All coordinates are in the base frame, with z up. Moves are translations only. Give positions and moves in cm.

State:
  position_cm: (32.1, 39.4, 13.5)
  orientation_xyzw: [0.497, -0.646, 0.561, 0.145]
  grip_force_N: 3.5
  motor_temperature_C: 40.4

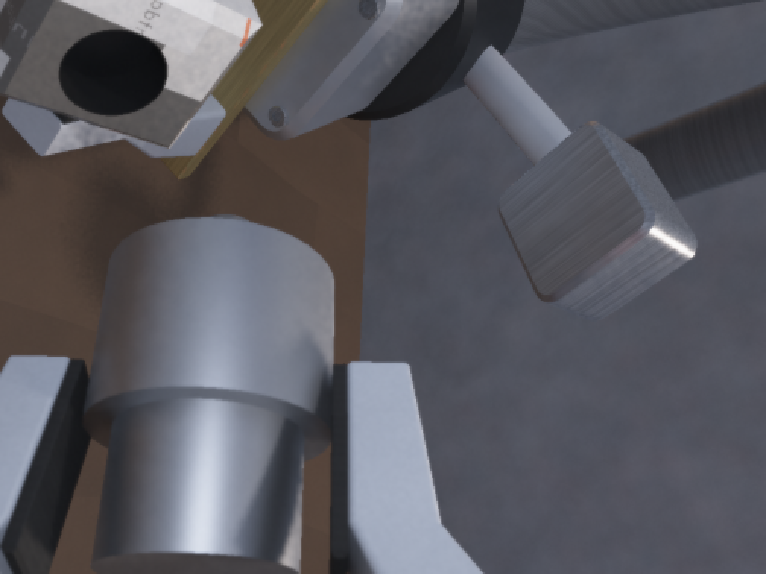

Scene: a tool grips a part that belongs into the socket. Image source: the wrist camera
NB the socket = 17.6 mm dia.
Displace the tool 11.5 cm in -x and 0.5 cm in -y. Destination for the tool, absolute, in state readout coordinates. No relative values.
(20.6, 38.9, 13.5)
